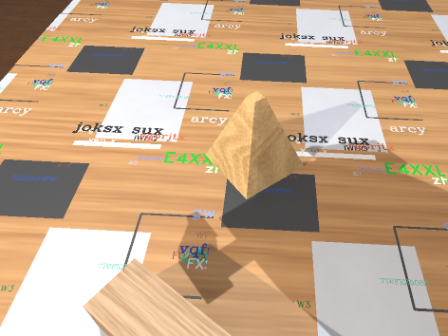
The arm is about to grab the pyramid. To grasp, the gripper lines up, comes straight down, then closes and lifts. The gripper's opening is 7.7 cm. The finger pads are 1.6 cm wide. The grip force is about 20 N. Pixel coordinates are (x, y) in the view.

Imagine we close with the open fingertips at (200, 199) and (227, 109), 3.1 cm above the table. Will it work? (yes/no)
no
